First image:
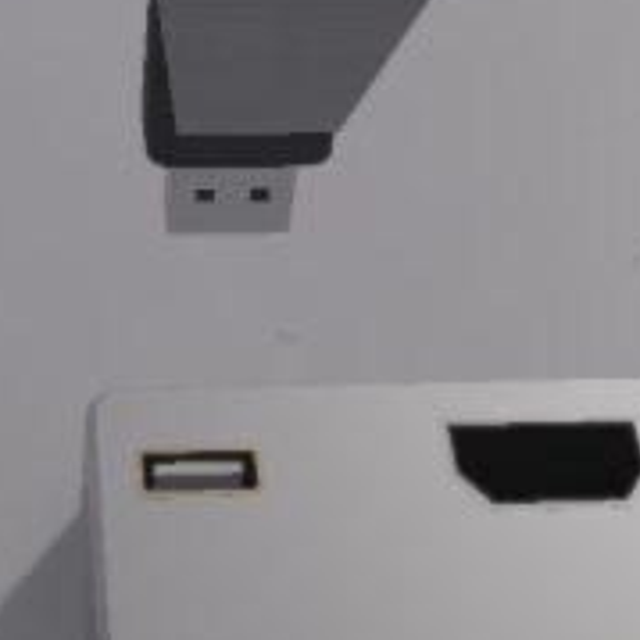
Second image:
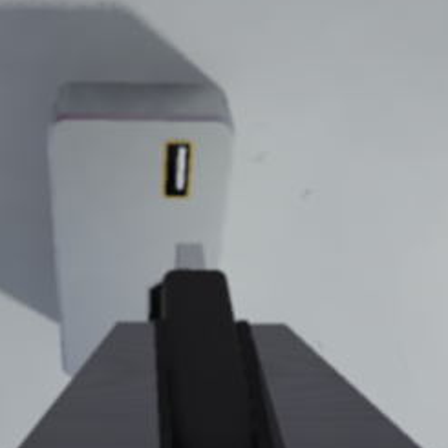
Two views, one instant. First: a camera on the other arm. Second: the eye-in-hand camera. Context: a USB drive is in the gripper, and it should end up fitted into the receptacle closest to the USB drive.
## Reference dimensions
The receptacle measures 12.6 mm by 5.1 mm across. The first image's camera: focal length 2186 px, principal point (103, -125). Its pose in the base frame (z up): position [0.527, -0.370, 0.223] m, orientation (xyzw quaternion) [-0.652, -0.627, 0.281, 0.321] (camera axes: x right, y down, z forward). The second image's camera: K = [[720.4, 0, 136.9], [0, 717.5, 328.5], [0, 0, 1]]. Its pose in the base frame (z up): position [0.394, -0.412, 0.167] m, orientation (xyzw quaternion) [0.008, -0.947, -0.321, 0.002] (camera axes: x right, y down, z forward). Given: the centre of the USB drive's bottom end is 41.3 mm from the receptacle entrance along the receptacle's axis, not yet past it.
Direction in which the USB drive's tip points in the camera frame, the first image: [-0.04, 0.78, 0.63]
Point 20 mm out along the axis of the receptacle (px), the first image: (212, 356)
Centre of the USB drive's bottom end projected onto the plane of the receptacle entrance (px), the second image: (177, 169)
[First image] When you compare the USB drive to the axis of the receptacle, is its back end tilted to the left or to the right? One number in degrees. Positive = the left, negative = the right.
0
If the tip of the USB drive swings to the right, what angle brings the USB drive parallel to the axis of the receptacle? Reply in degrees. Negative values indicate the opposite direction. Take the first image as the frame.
0
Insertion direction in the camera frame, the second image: [0.00, -0.61, 0.79]
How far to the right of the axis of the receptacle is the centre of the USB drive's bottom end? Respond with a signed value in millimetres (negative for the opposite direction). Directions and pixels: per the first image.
-0.1
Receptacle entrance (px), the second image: (177, 170)
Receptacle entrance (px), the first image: (199, 471)
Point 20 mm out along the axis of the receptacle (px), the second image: (181, 214)
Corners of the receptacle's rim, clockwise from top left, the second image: (166, 142), (190, 143), (187, 196), (164, 196)
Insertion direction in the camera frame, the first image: [-0.04, 0.77, 0.64]
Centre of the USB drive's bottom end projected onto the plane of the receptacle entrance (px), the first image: (198, 471)
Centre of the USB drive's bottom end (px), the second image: (187, 272)
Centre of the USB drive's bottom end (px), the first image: (225, 218)
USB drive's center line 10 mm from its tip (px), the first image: (233, 146)
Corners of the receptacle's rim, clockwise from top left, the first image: (140, 452), (254, 449), (259, 489), (144, 492)
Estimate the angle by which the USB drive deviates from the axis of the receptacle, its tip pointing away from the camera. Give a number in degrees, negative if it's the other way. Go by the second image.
0
